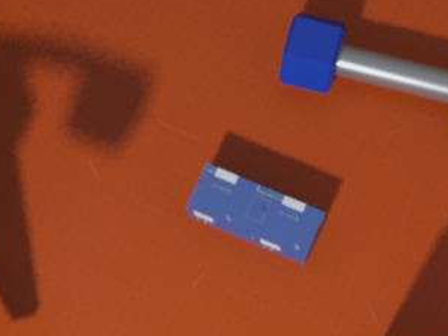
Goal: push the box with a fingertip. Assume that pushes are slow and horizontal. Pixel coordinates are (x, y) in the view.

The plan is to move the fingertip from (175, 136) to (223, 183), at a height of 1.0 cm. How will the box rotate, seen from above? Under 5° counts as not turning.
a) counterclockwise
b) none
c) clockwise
b
